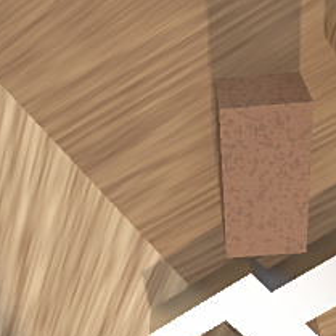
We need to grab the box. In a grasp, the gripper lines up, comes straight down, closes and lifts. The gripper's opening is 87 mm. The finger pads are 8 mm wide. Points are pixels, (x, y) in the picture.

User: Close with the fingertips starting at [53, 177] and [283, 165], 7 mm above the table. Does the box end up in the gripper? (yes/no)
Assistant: no
